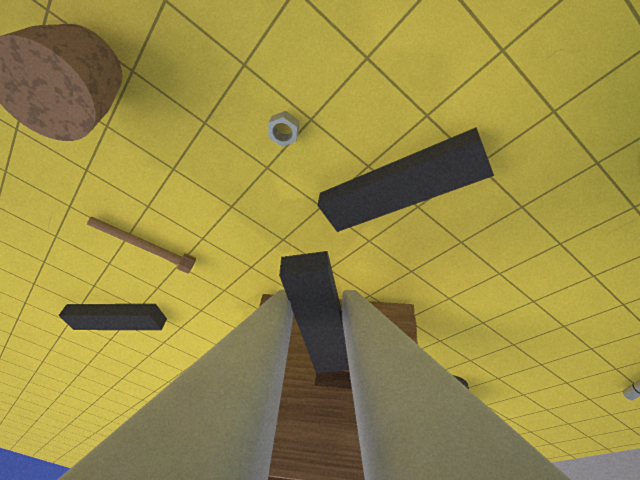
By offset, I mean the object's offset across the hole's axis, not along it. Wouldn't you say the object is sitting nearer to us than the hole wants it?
No
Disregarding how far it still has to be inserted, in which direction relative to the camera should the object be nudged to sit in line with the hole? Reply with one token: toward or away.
toward
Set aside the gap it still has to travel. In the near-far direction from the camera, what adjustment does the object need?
Move it nearer the camera.
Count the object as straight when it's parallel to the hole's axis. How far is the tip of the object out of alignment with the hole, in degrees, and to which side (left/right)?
8 degrees, right
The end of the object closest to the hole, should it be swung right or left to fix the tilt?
It should be swung left.
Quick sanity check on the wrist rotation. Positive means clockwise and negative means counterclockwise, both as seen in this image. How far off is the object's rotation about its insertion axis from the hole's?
-7°
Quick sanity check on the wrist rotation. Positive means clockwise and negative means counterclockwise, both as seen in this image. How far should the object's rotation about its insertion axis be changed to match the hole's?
7°
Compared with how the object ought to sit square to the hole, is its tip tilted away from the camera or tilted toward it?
Toward it
